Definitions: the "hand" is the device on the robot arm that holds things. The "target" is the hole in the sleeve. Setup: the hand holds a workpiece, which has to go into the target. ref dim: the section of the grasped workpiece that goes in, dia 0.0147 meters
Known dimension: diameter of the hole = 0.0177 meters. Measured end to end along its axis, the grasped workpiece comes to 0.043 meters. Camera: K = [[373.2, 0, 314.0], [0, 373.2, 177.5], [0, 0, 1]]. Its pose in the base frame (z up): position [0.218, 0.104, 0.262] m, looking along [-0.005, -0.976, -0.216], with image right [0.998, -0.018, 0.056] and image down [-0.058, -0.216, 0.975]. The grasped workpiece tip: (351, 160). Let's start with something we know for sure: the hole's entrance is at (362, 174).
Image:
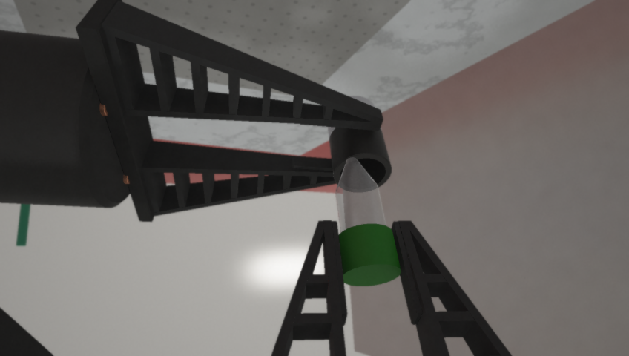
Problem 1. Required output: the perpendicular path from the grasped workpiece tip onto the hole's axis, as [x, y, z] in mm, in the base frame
[4.9, -8.9, 5.0]
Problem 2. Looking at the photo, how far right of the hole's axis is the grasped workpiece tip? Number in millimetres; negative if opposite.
-3.1
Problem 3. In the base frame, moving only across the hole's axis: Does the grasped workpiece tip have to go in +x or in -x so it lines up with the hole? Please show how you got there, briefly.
Move right ≈ 3.1 mm, along [0.99, 0.14, -0.10]
Move away from the camera ≈ 10.9 mm, along [0.17, -0.86, 0.48]
x: 3.1 × 0.99 + 10.9 × 0.17 = 4.9 mm
Answer: +x
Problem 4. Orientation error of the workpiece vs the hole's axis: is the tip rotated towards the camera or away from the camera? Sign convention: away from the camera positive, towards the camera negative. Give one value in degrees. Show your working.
If it were straight, the workpiece would be seen about 46° from end-on
It's seen about 53° from end-on
Its tail end leans 53 - 46 = 7° away from the camera, so its tip points towards the camera
Answer: -7
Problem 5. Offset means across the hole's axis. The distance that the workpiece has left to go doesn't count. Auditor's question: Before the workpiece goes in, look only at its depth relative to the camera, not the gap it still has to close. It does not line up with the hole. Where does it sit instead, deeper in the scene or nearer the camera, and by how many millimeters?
Nearer the camera, 10.9 mm
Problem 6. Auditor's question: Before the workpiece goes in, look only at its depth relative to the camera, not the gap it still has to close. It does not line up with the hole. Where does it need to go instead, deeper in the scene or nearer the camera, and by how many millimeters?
Deeper in the scene, 10.9 mm
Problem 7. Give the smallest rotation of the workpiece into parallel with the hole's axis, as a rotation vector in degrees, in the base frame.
[-7, -1, 1]
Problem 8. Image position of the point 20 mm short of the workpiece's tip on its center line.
(359, 208)
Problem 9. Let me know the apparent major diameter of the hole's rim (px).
46
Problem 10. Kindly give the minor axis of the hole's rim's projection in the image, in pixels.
30
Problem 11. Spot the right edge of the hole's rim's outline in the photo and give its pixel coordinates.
(385, 170)
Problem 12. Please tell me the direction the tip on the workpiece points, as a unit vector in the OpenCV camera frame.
[-0.08, -0.81, 0.57]
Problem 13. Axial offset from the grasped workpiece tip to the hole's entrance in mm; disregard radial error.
2.1 mm
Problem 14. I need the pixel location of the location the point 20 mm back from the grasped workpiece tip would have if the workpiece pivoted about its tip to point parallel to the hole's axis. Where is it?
(359, 204)
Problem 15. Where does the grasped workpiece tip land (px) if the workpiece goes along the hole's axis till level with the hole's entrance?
(350, 156)
